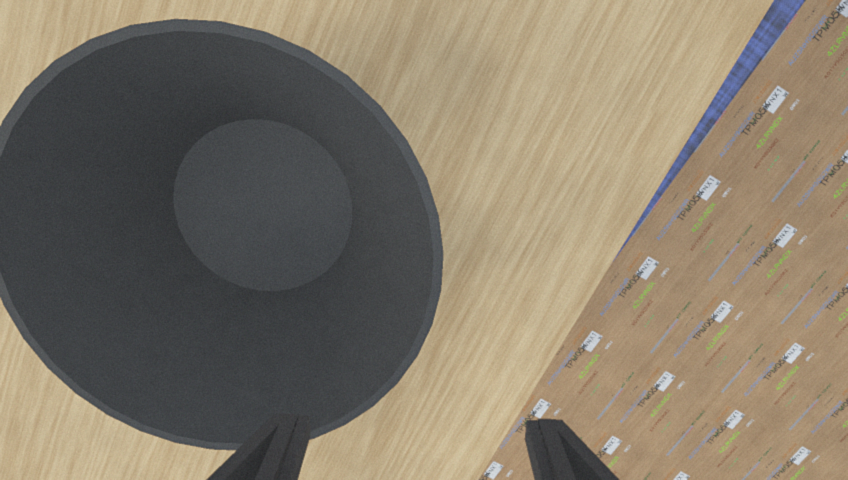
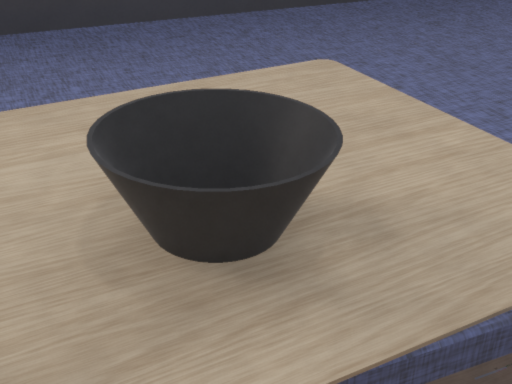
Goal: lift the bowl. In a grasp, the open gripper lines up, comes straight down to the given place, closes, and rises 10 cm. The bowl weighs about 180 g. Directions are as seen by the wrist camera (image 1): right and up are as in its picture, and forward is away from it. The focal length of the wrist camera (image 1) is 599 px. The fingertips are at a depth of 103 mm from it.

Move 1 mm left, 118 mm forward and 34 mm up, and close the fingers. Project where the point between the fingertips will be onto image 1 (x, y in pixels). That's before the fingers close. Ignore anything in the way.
[419, 234]

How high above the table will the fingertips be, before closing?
53 mm

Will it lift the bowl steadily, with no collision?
No
